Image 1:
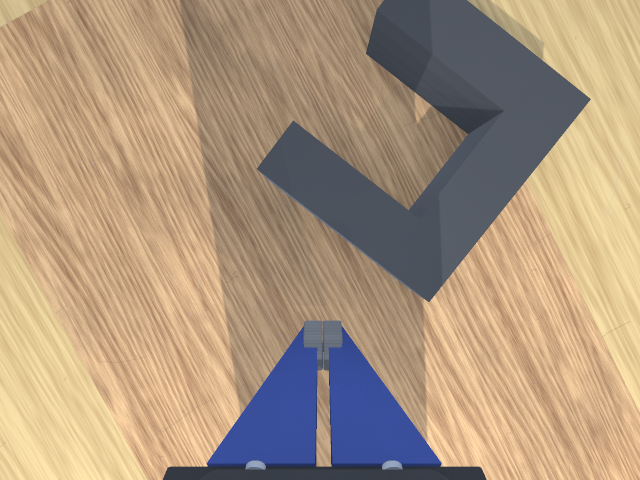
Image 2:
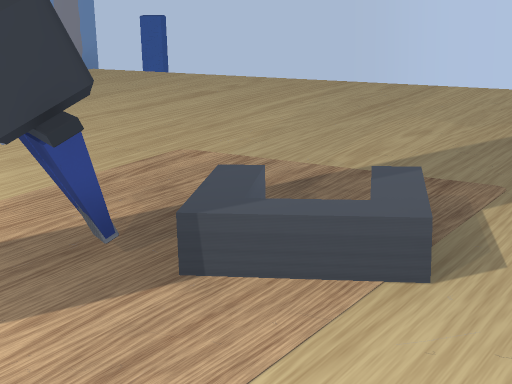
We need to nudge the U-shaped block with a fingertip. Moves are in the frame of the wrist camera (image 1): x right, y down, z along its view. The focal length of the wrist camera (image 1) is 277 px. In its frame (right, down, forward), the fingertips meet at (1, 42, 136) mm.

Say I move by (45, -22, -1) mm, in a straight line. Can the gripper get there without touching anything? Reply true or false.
false

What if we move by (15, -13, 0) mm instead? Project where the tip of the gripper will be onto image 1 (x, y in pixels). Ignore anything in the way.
(354, 298)

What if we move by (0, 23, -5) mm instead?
(322, 376)
